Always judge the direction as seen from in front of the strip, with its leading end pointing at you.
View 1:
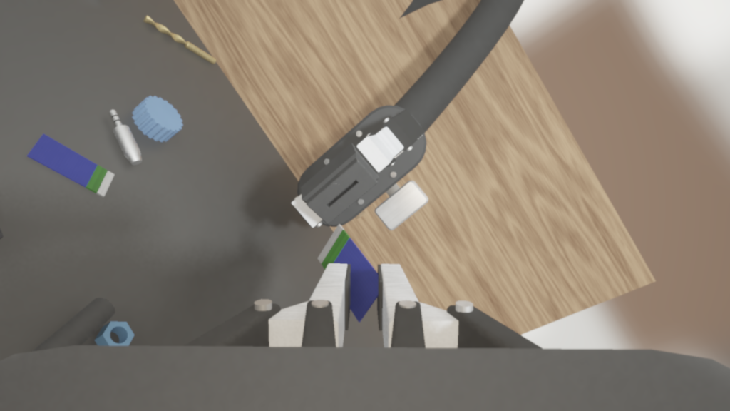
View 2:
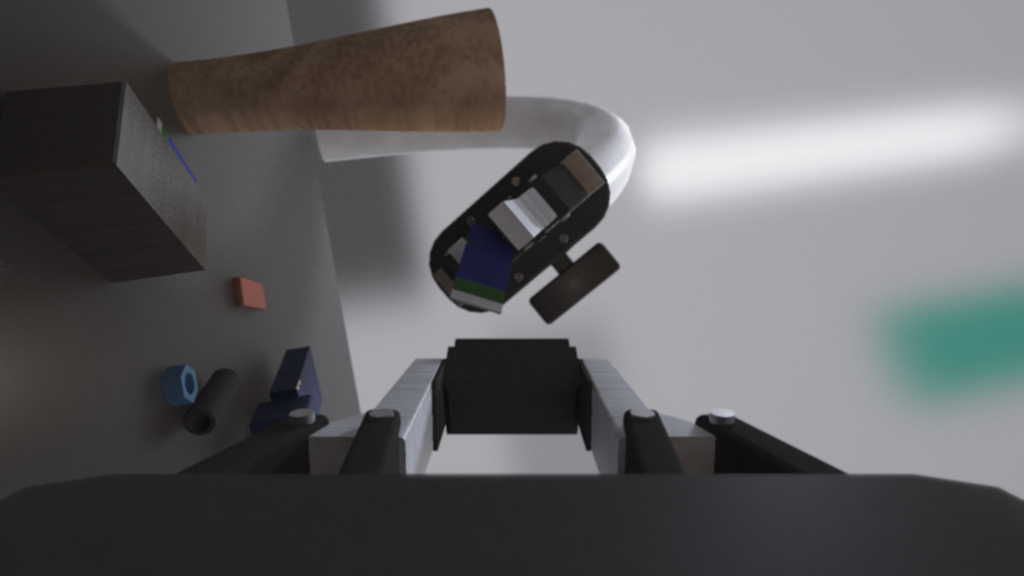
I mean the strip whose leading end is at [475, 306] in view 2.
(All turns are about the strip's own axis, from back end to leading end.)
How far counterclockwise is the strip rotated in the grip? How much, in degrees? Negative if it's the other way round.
36
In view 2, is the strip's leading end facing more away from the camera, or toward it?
toward
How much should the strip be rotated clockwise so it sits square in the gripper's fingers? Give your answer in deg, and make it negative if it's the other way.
36
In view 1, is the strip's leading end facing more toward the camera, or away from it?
away
